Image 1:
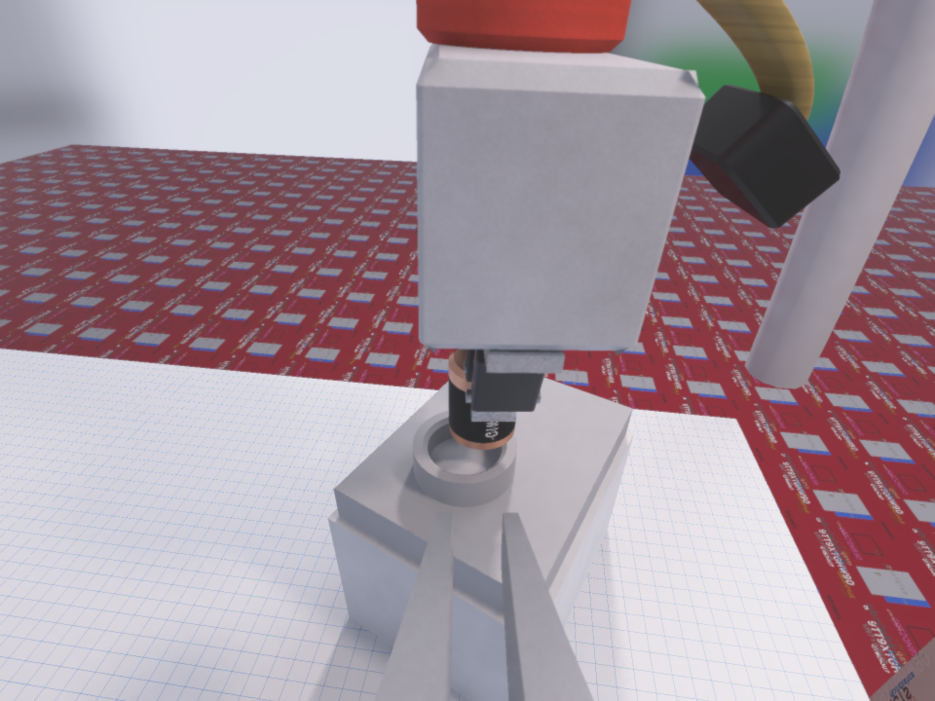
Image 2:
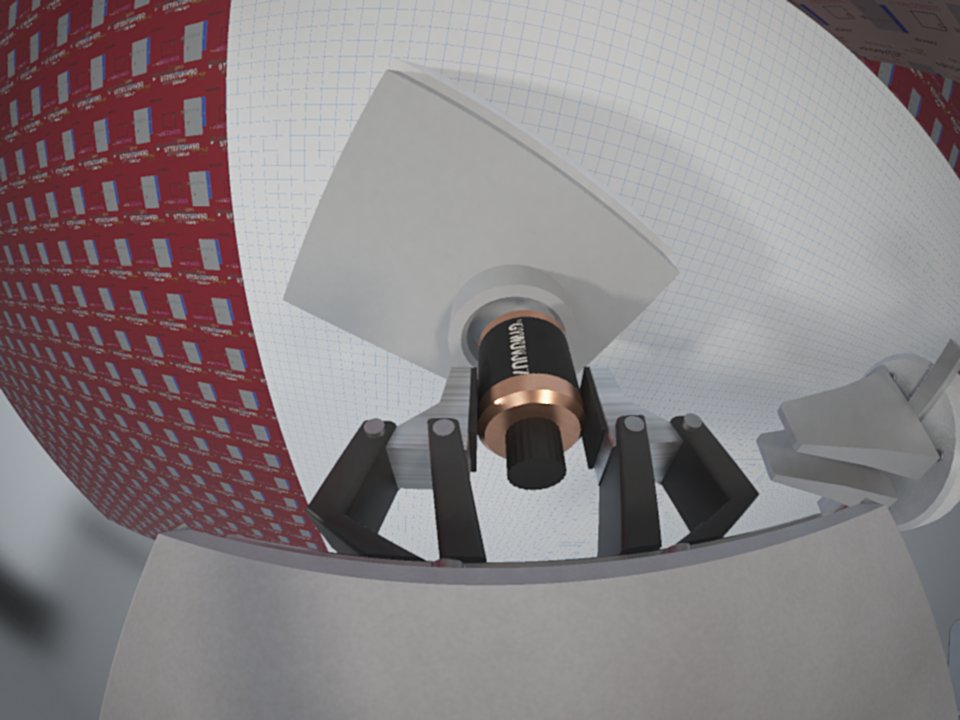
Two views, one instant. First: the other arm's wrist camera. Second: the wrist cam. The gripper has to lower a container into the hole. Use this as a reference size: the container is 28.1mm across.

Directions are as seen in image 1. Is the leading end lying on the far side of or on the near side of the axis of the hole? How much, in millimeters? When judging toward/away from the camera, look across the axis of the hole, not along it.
1.4 mm to the near side

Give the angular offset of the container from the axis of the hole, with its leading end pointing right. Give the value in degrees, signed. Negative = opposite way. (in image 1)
0.0

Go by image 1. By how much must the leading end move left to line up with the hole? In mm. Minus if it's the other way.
7.1

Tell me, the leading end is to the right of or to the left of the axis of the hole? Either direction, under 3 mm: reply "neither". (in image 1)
right
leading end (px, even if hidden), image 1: [481, 429]
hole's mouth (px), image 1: [464, 442]
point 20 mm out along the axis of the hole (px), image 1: [465, 408]
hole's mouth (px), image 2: [513, 342]
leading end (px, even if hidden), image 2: [522, 343]
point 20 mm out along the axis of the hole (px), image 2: [517, 381]
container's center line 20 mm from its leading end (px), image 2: [527, 386]
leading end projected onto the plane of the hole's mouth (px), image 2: [520, 325]
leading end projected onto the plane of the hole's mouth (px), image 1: [480, 445]

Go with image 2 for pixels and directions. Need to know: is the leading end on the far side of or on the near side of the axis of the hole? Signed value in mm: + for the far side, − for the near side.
-6.7
